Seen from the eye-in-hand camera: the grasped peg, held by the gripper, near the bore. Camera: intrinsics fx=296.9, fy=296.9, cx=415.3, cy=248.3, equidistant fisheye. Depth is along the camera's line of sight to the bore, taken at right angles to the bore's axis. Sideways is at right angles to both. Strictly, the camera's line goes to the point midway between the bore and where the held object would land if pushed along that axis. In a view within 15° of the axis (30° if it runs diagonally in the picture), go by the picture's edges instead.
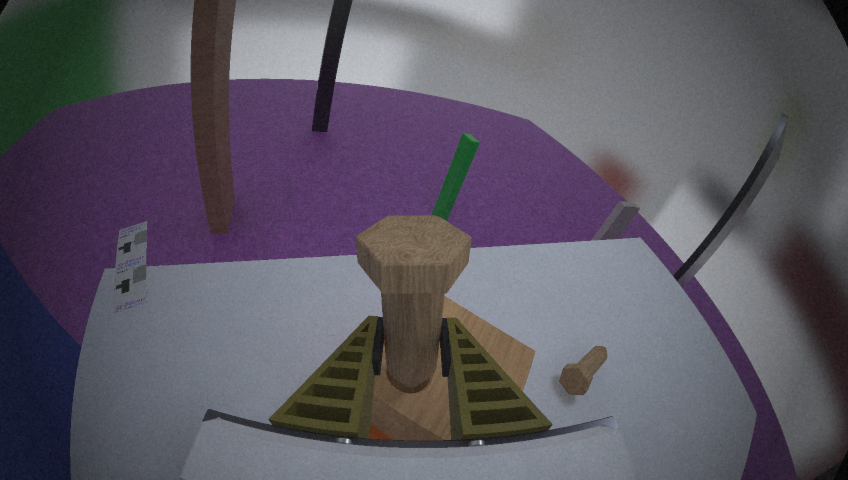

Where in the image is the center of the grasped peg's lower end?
(411, 379)
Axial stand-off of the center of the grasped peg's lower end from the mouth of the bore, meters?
0.0048 m
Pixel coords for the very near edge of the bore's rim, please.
(397, 388)
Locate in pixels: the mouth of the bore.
(409, 371)
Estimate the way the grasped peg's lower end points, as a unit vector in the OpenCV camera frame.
[-0.02, 0.86, 0.51]
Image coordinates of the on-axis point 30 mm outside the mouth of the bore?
(425, 347)
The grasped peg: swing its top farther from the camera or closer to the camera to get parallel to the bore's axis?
closer
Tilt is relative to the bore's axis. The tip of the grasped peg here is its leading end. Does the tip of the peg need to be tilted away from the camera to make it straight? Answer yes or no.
yes
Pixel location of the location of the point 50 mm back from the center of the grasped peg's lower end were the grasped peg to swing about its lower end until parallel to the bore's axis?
(444, 332)
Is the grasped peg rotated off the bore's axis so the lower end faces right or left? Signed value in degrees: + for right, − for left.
18
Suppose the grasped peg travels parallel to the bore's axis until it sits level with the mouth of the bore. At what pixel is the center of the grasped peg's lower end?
(408, 383)
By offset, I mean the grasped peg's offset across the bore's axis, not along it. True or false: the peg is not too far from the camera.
True
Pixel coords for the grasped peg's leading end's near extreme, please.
(406, 386)
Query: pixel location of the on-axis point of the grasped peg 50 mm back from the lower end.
(412, 309)
